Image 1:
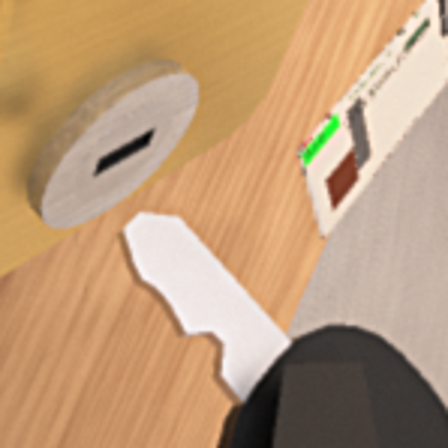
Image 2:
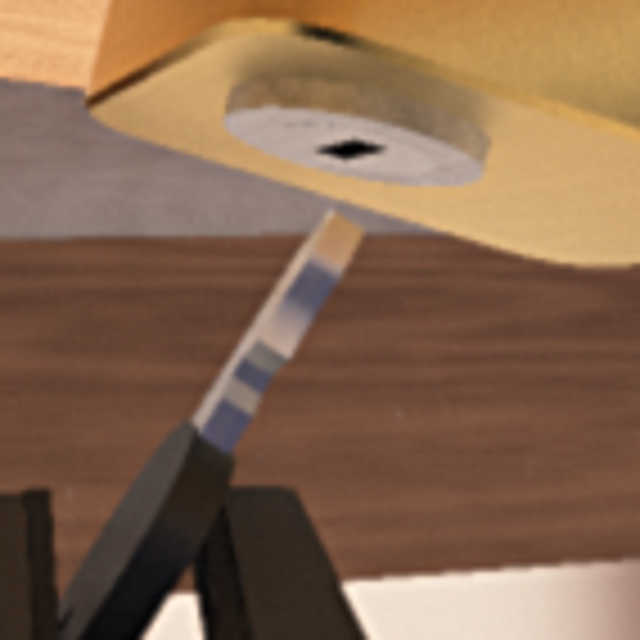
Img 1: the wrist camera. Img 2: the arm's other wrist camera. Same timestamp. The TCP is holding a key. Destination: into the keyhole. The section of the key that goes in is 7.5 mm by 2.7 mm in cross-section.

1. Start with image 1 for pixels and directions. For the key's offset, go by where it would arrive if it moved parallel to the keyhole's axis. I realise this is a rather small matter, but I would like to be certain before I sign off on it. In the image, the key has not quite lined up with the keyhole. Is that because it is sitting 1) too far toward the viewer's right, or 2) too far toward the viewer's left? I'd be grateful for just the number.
2
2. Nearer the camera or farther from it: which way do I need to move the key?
Farther from it.
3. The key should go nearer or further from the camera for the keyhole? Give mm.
Further, 2 mm.
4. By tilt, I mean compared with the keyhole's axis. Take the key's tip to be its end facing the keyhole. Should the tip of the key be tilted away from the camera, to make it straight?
Yes
